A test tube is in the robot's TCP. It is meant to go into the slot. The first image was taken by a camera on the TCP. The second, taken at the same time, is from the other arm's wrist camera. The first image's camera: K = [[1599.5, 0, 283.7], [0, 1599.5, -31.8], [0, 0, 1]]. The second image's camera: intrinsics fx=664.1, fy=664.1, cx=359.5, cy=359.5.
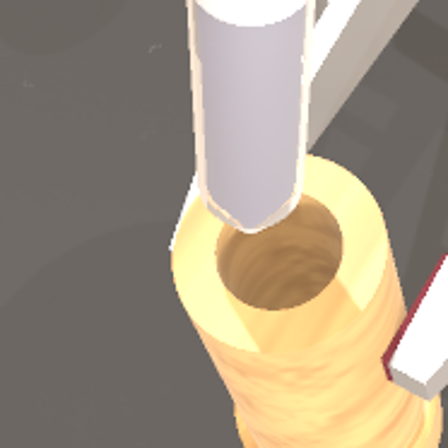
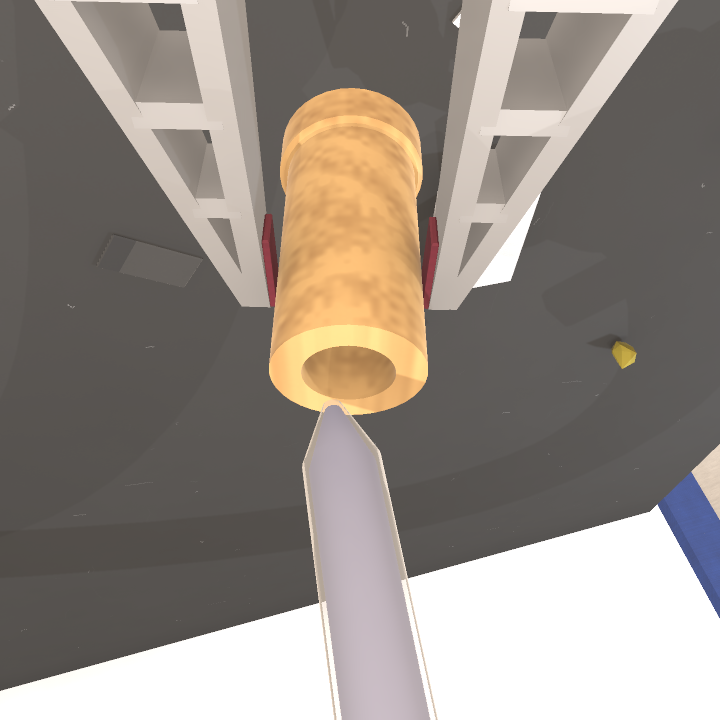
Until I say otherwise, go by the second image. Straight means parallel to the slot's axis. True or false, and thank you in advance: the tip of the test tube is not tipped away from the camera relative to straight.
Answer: False
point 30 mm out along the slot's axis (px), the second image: (345, 583)
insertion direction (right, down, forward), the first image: [0.16, 0.57, 0.80]
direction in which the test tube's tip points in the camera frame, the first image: [-0.02, 0.57, 0.82]
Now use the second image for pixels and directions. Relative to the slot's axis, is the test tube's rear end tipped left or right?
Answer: right
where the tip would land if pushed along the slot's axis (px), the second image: (333, 375)
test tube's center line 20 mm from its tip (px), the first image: (250, 128)
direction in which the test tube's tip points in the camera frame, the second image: [-0.16, -0.76, 0.63]
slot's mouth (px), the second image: (348, 374)
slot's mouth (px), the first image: (278, 249)
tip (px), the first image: (250, 221)
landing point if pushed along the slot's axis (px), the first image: (259, 243)
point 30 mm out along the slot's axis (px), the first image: (224, 105)
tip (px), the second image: (332, 405)
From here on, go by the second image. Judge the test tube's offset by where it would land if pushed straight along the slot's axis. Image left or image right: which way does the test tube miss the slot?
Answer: Image left
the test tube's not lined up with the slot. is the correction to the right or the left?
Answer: to the right
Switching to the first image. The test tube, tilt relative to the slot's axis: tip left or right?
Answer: left
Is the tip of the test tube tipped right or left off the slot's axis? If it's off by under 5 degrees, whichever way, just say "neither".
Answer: left
